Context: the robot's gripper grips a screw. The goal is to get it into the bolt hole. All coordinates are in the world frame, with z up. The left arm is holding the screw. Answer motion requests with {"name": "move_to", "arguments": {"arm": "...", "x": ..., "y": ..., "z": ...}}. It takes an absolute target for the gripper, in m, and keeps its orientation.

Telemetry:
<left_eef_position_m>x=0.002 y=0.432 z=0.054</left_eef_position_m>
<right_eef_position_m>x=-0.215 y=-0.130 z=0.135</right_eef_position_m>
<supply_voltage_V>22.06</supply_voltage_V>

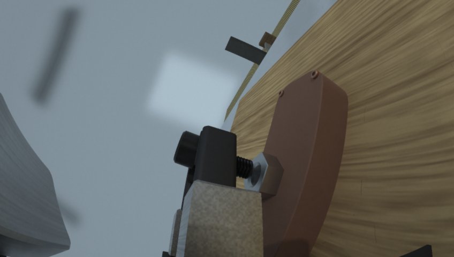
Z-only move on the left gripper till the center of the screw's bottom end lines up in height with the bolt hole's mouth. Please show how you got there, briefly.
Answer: Now at x=0.002 y=0.432 z=0.054
Move by x=0.000 y=0.000 z=-0.004
x: 0.002 + 0.000 = 0.002
y: 0.432 + 0.000 = 0.432
z: 0.054 - 0.004 = 0.050
Answer: {"name": "move_to", "arguments": {"arm": "left", "x": 0.002, "y": 0.432, "z": 0.050}}

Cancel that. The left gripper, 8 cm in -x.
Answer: {"name": "move_to", "arguments": {"arm": "left", "x": -0.078, "y": 0.432, "z": 0.054}}
